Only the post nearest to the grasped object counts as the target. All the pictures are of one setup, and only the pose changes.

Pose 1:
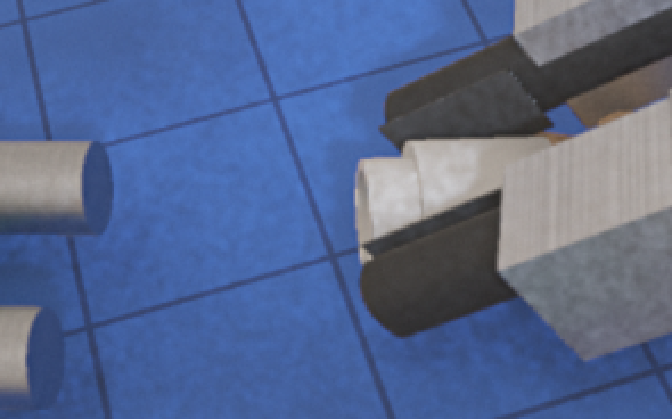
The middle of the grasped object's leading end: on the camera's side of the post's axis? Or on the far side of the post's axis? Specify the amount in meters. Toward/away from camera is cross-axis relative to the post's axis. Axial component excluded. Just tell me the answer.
far side, 0.002 m

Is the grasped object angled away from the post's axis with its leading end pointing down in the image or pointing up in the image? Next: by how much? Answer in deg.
down, 3°

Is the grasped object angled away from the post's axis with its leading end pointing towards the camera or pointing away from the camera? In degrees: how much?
towards, 17°
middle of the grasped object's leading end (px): [363, 218]

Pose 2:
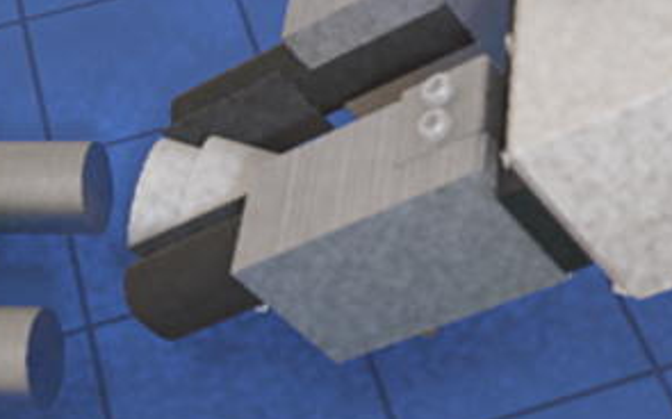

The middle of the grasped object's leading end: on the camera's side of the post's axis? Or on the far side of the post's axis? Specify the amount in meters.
far side, 0.002 m

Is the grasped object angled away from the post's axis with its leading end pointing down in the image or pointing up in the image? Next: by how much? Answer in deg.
up, 16°

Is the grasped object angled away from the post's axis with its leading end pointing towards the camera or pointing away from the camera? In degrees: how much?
towards, 6°
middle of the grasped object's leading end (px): [147, 194]

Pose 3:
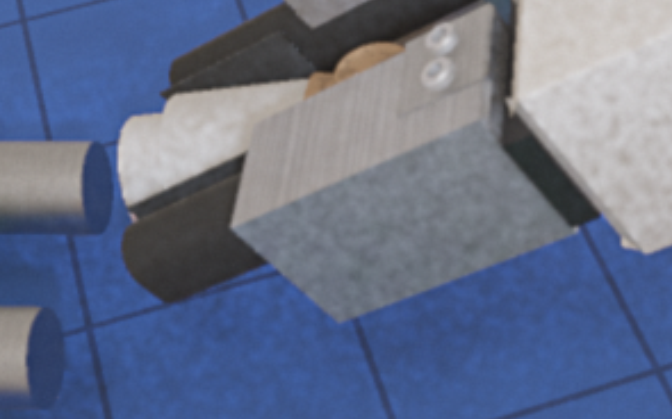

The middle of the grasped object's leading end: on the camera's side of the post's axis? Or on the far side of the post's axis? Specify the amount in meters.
camera's side, 0.002 m

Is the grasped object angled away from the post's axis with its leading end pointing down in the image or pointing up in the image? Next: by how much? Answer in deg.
down, 6°

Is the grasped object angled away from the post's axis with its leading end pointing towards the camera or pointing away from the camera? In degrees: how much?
away, 3°
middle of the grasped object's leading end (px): [142, 176]

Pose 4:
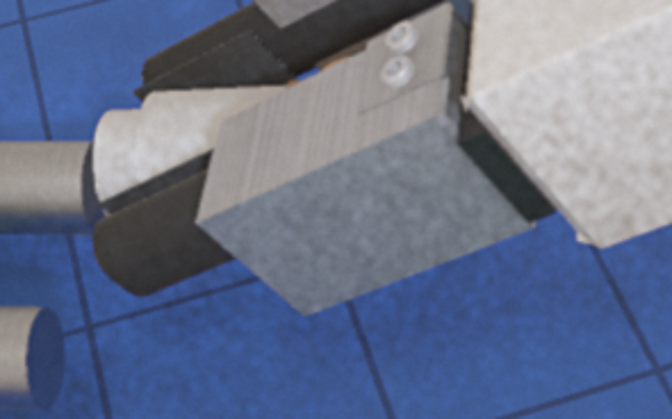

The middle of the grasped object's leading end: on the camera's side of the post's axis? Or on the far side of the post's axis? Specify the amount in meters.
far side, 0.002 m

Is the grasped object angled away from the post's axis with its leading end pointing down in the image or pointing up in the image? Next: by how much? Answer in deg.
down, 2°

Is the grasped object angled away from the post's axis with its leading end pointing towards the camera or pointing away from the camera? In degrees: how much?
away, 1°
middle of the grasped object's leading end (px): [114, 169]
